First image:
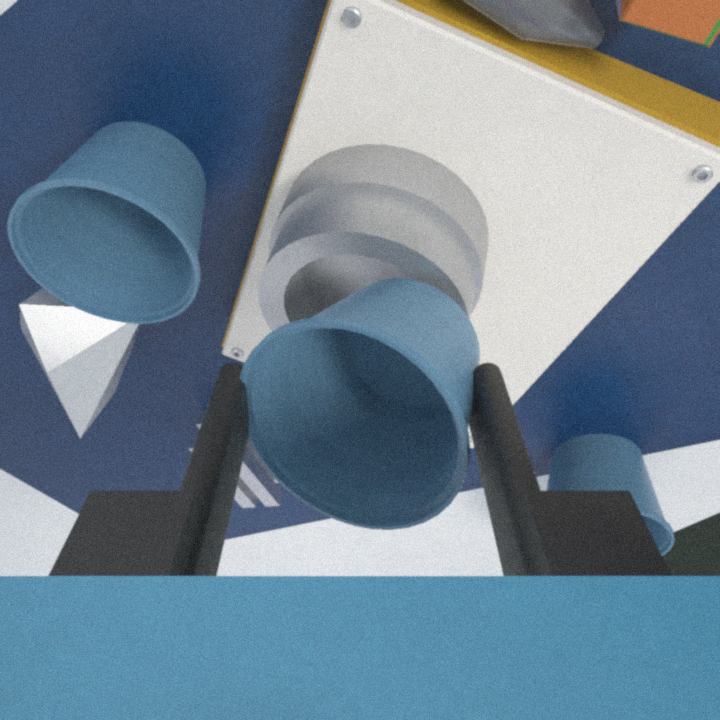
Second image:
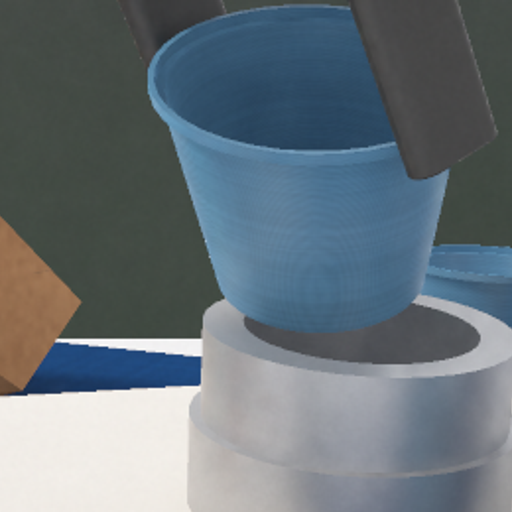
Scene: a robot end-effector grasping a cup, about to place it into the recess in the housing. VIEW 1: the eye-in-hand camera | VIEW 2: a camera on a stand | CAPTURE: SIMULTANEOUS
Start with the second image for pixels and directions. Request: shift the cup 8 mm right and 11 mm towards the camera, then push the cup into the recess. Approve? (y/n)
No. Tilt the cup's back end 4 degrees right and 20 degrees away from the camera, pivoting on its leading end. Then make that move, and guide it straight in.
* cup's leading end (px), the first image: (408, 345)
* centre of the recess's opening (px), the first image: (361, 316)
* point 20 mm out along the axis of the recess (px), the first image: (345, 374)
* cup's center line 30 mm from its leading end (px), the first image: (362, 409)
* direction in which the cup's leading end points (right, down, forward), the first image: [0.39, -0.49, 0.78]
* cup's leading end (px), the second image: (322, 272)
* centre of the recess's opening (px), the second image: (363, 327)
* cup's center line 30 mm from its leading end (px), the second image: (316, 124)
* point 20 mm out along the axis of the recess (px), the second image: (371, 216)
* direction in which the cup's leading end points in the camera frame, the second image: [-0.08, 0.75, 0.66]
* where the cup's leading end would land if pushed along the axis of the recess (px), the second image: (320, 307)
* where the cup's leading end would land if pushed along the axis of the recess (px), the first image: (412, 327)
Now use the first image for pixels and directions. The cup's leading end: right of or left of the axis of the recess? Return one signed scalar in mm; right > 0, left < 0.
+14
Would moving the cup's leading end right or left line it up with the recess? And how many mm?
left, 14 mm
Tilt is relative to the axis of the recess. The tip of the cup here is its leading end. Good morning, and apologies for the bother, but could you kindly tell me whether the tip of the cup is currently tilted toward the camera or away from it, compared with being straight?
Away
